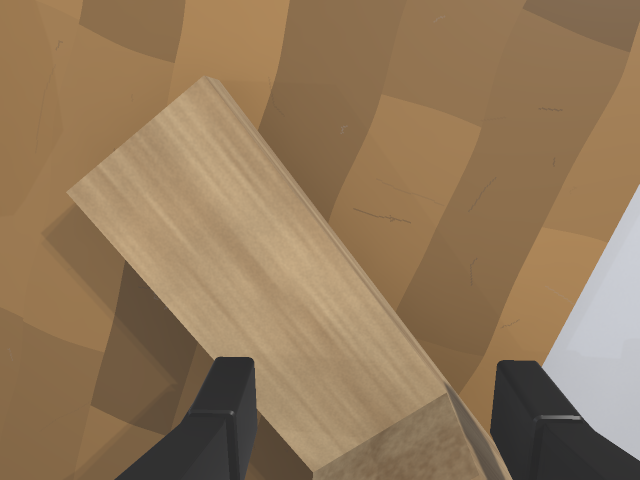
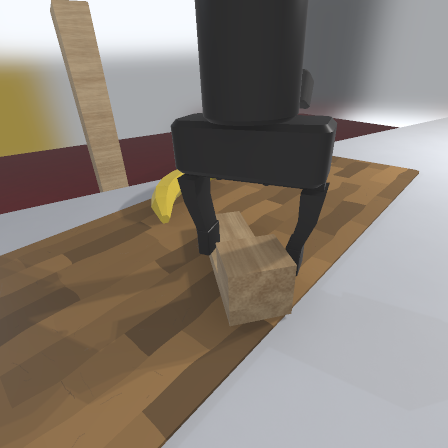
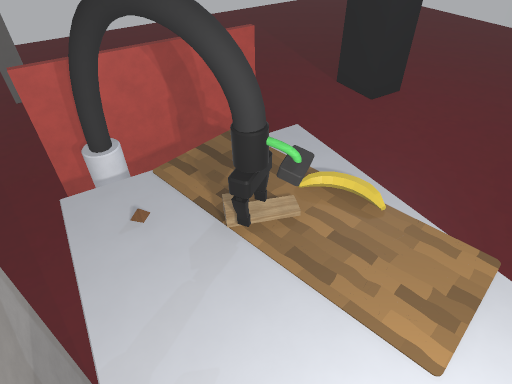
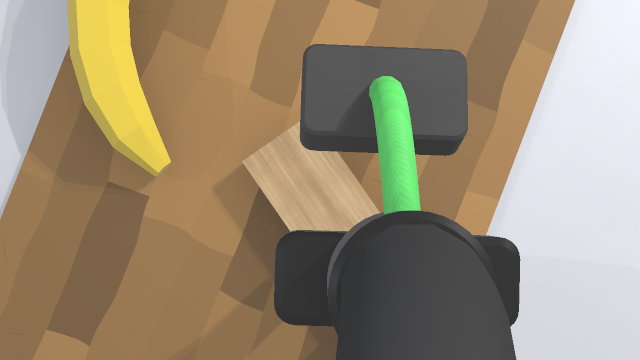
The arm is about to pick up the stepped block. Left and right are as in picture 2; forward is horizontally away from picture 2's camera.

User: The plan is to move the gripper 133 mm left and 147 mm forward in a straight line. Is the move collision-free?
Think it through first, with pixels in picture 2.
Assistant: Path of the gripper's tip: (249, 256) to (140, 194)
Height above the table: 17 mm to 17 mm
After 7 mm, a finger hits the stepped block at (276, 268).
Answer: No
